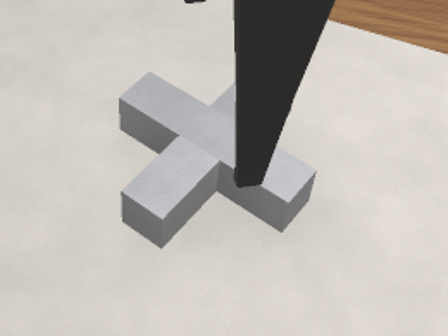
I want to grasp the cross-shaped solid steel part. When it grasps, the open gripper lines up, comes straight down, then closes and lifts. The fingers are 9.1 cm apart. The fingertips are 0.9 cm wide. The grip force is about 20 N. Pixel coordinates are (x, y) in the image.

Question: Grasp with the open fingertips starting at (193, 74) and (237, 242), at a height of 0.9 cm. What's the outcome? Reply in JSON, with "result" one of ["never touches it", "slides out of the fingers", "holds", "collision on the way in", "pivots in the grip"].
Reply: {"result": "holds"}
